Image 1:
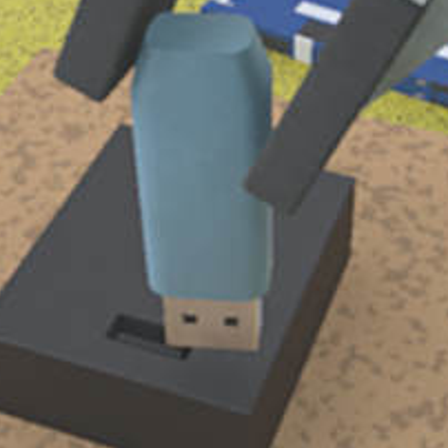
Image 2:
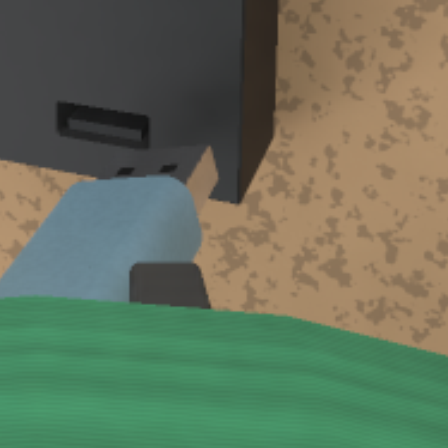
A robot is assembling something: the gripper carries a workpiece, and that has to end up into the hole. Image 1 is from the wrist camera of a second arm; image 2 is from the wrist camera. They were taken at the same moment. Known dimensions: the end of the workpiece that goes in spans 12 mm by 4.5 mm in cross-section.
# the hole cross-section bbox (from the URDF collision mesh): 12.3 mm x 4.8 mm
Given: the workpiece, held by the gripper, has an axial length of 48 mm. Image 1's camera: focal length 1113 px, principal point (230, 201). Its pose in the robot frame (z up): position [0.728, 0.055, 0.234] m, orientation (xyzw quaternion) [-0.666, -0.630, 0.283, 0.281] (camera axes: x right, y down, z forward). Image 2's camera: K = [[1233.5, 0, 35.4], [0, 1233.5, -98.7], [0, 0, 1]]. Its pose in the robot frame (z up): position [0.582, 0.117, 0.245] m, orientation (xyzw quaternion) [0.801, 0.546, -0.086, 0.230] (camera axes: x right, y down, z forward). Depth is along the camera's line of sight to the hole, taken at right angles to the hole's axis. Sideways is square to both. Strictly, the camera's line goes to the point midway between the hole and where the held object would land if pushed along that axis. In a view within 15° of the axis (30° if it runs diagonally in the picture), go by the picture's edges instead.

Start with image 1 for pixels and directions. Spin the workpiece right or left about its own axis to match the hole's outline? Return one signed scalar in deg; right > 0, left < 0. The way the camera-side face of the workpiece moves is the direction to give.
-15
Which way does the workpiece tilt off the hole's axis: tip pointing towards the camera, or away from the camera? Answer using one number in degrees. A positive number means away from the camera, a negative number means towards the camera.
0
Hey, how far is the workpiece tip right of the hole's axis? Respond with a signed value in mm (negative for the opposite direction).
8
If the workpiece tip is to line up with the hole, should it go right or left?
left
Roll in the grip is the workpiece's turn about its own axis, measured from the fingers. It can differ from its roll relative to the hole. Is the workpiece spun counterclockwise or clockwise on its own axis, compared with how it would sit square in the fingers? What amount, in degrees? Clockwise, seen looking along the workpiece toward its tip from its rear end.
counterclockwise, 17°
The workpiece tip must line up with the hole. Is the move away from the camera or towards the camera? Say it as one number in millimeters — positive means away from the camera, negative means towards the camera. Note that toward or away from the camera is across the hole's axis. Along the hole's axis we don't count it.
5
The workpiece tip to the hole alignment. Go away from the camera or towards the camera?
away
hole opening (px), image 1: (151, 336)
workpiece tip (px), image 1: (213, 335)
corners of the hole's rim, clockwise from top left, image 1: (118, 312), (199, 335), (185, 361), (103, 337)
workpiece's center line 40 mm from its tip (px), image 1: (202, 95)
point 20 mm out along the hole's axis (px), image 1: (140, 233)
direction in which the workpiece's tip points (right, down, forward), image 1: [0.02, 0.73, 0.68]
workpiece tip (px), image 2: (166, 164)
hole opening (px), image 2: (102, 125)
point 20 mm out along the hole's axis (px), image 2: (40, 205)
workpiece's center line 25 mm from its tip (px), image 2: (92, 281)
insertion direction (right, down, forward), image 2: [0.39, -0.27, 0.88]
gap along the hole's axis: 5 mm
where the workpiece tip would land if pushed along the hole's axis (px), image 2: (179, 145)
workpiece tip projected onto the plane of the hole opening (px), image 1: (215, 360)
